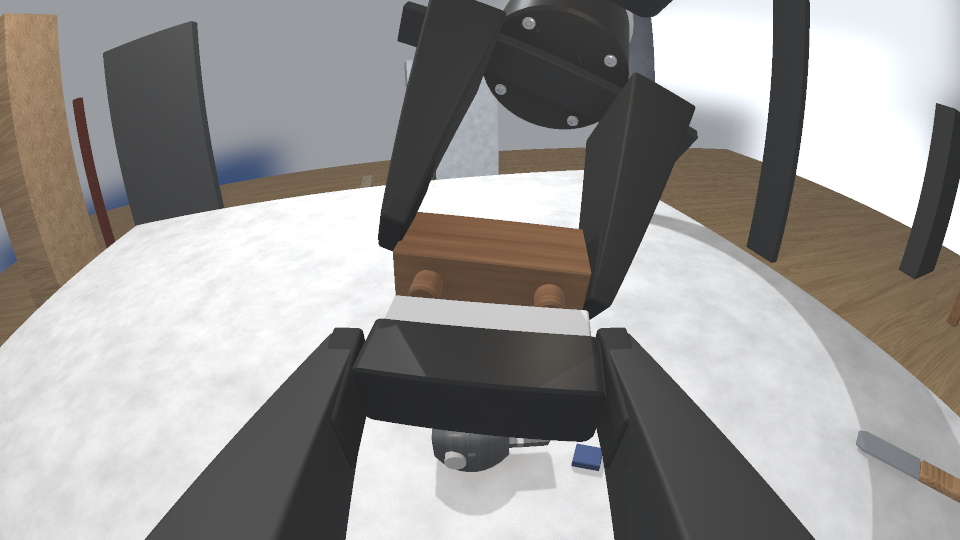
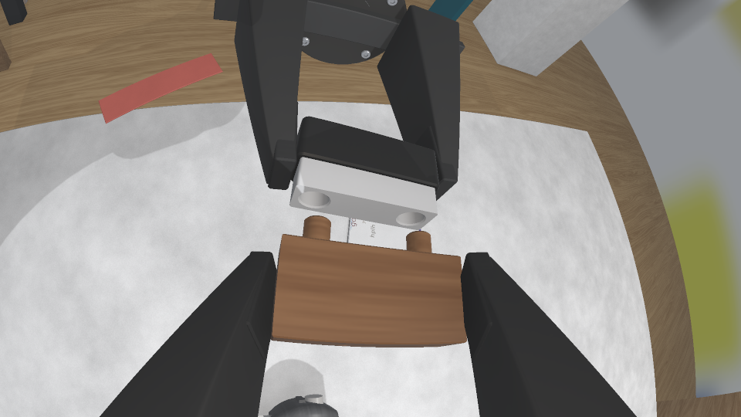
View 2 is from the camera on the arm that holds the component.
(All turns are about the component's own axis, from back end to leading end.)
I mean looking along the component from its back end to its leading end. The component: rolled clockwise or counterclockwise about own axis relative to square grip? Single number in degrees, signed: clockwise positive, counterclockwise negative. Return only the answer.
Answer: 18.2

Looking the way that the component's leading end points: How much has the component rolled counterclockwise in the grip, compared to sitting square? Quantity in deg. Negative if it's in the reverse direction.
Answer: -18.2

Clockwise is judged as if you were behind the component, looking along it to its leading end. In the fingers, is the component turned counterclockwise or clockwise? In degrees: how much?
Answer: Clockwise, 18.2 deg

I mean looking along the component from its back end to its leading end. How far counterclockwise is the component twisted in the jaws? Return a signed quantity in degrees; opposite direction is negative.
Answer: -18.2
